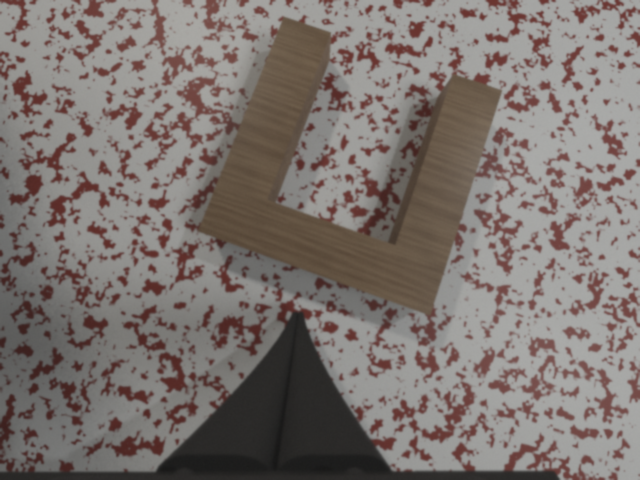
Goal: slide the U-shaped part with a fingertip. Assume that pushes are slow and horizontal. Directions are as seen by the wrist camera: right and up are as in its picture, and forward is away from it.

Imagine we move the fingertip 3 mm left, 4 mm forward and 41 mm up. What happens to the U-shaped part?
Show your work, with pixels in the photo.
The push goes from (298, 319) to (292, 233).
In the photo, it goes mostly up.
The center of mass is at (345, 183).
The push's line passes left of the center of mass.
Pushing up, left of the center of mass, turns it clockwise.
Answer: It slides, and turns clockwise by about 10° (seen from above).

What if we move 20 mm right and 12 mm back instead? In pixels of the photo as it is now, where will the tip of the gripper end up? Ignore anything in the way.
(341, 326)

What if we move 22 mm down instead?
(298, 365)

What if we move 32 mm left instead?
(231, 319)
